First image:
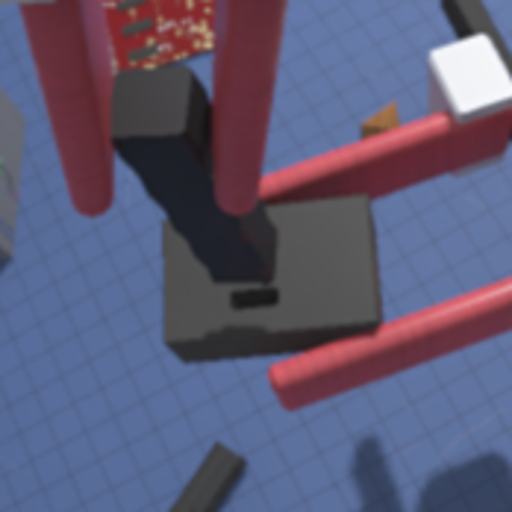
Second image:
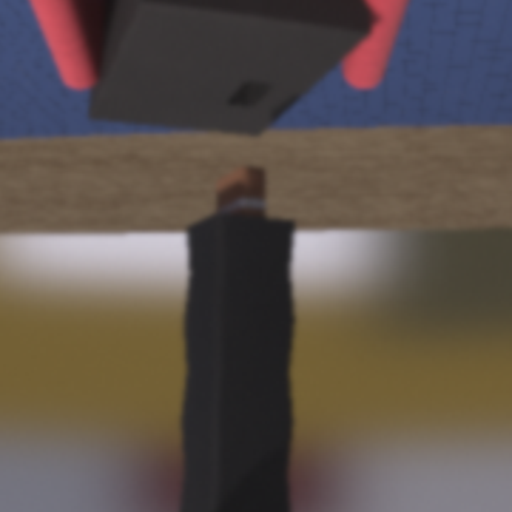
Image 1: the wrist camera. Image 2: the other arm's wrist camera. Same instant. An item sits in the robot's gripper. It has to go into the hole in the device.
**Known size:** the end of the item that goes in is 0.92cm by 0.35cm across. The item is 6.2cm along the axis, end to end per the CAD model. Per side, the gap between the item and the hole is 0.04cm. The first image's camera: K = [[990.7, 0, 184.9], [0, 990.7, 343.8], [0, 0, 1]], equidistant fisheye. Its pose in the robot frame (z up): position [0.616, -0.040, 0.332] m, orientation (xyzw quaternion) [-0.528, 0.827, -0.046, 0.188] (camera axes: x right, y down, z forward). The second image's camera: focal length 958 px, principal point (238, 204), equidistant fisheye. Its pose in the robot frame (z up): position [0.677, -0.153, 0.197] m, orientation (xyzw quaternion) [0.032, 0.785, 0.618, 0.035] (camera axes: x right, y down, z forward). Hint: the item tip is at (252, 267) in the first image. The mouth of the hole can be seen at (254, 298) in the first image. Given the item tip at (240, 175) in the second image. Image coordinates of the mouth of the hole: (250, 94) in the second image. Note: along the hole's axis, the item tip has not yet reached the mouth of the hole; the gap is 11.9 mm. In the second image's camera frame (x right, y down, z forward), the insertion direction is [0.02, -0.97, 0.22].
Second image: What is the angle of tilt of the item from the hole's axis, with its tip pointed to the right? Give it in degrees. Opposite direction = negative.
0

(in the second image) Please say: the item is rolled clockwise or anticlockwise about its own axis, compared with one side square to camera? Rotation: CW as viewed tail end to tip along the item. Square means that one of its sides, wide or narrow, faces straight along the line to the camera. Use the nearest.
clockwise

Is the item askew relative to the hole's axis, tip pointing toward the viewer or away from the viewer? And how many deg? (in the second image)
0°

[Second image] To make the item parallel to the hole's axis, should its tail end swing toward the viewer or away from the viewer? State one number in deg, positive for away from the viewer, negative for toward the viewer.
0

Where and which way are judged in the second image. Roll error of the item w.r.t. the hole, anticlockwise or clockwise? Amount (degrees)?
clockwise, 7°

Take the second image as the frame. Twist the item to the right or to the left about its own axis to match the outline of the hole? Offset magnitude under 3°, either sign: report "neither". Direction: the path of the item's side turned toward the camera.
left

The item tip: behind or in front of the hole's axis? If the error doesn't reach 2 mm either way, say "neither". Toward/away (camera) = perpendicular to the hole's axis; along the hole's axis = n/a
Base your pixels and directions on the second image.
in front

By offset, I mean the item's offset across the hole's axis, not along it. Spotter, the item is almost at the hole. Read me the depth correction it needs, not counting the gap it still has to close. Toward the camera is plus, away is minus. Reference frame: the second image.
-2.7 mm

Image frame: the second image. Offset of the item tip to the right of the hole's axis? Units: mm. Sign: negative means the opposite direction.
-1.0

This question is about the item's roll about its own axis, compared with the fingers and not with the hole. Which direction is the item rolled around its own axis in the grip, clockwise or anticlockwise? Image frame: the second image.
clockwise
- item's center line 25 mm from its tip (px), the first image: (219, 214)
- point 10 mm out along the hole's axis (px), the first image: (242, 281)
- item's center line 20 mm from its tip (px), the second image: (237, 330)
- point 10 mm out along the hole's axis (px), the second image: (248, 166)
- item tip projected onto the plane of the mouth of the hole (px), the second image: (242, 87)
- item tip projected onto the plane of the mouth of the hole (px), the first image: (265, 288)
